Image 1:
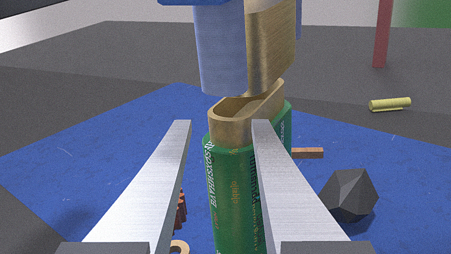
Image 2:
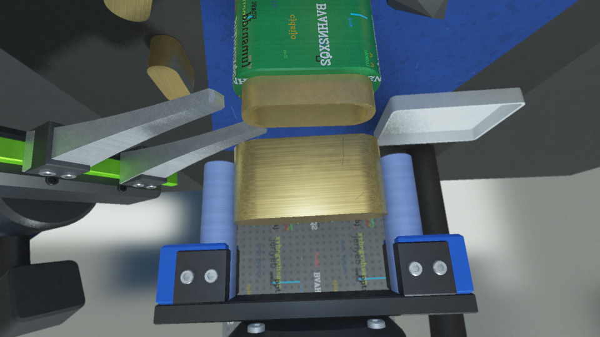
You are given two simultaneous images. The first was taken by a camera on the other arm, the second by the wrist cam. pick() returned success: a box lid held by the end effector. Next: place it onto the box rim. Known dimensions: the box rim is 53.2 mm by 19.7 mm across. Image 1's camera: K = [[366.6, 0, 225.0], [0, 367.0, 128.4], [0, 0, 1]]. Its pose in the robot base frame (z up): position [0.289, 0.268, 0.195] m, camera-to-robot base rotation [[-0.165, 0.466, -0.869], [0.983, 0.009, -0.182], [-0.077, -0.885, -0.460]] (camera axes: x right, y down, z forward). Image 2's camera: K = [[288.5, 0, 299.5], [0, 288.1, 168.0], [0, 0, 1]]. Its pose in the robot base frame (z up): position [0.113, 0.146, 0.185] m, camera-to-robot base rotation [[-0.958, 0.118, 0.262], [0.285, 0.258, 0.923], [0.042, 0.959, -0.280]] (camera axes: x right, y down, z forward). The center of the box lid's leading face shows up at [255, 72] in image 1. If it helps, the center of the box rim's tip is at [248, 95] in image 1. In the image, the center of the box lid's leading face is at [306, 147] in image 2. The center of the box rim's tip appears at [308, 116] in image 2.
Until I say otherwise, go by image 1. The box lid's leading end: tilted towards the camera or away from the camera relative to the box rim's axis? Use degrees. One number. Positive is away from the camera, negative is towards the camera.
-1
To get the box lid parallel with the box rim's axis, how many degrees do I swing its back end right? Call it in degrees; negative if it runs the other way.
0
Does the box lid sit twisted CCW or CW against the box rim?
It sits twisted 3° CCW.
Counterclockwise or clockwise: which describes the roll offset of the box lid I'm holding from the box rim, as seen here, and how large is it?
Counterclockwise, 3°.
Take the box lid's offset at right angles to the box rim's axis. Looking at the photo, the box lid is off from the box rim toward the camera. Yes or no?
Yes
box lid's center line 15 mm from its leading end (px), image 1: [254, 37]
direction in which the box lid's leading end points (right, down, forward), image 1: [0.07, 0.89, 0.45]
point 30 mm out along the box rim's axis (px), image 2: [312, 189]
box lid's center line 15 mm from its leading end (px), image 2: [308, 183]
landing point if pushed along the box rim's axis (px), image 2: [304, 121]
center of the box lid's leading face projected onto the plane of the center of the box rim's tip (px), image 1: [256, 97]
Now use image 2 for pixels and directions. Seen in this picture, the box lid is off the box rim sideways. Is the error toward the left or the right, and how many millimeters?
Toward the left, 1.7 mm
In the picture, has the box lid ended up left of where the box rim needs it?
Yes
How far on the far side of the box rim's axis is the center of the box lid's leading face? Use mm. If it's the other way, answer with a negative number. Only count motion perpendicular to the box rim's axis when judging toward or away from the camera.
4.4
